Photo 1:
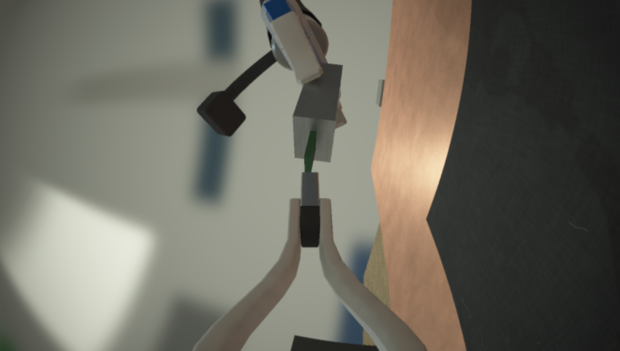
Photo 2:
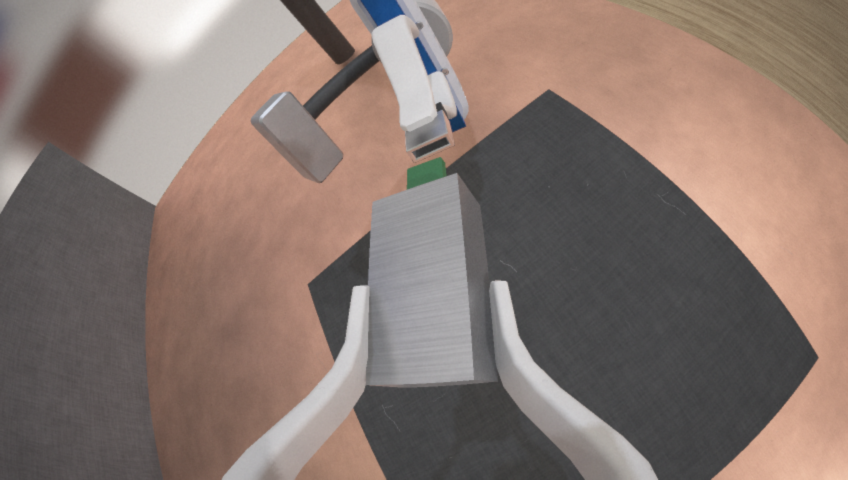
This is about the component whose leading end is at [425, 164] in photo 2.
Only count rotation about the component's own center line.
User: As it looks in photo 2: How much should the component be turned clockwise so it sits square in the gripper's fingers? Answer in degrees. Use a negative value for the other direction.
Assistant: 26
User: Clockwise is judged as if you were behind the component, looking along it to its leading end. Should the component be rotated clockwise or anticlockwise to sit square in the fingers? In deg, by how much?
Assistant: clockwise, 26 deg
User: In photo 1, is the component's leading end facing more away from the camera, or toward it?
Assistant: toward
